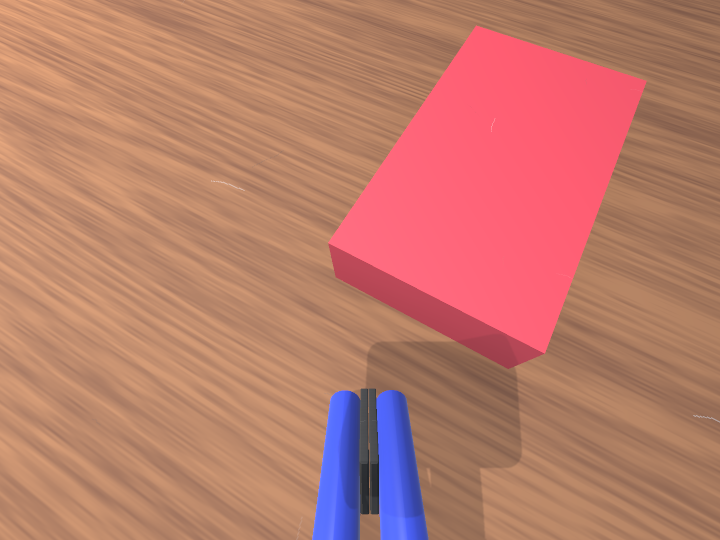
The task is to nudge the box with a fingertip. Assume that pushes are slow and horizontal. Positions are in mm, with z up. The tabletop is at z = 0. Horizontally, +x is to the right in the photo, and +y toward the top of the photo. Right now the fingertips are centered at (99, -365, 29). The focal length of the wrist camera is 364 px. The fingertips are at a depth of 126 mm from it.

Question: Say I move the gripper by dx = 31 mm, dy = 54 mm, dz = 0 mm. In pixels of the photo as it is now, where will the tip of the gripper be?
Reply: (443, 266)

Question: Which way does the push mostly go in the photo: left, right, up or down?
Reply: up

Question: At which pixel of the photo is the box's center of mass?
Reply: (490, 179)

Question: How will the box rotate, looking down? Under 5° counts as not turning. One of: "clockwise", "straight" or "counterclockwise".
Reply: straight

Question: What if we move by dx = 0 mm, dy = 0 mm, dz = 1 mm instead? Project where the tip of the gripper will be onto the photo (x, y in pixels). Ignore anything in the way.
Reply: (368, 410)

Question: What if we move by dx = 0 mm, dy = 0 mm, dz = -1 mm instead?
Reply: (368, 411)

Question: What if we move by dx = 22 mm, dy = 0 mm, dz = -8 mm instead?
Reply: (430, 411)

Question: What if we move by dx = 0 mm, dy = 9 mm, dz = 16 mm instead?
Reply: (368, 377)

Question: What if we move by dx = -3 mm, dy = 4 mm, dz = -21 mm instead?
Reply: (360, 402)

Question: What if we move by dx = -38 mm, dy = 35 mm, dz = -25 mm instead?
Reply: (283, 329)

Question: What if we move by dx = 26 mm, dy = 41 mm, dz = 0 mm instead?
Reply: (433, 297)
